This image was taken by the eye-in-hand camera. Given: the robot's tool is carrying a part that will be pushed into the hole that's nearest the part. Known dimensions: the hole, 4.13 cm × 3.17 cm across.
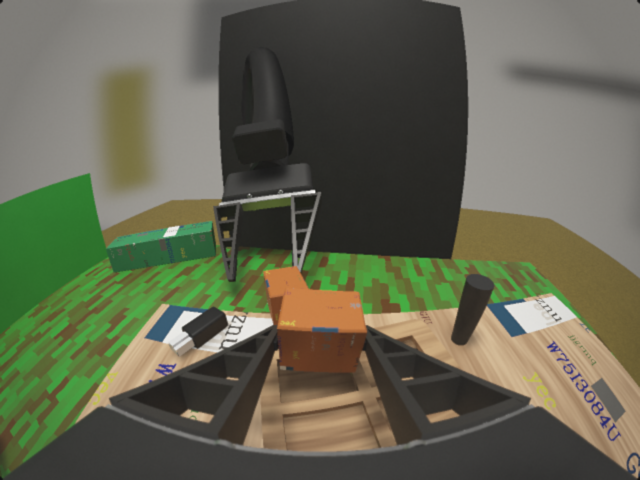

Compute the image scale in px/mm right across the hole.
1.8
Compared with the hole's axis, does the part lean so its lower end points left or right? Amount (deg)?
4° left
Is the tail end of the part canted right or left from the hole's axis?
Right
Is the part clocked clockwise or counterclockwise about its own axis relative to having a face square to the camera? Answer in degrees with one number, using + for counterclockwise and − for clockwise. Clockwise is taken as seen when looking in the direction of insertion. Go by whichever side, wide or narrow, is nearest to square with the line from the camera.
4
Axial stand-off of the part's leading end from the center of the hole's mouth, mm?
14.6 mm
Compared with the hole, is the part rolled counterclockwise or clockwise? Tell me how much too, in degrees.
11° clockwise
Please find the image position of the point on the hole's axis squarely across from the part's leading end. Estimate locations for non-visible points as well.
[314, 359]
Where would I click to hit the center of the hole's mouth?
[315, 375]
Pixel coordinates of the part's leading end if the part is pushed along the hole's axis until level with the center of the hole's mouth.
[318, 367]
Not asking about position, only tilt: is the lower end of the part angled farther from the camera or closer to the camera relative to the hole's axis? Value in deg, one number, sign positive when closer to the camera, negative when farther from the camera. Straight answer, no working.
-4
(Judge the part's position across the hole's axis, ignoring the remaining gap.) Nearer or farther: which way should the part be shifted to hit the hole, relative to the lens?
Nearer
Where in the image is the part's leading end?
[318, 351]
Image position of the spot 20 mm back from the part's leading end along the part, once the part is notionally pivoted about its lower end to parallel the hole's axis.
[317, 324]
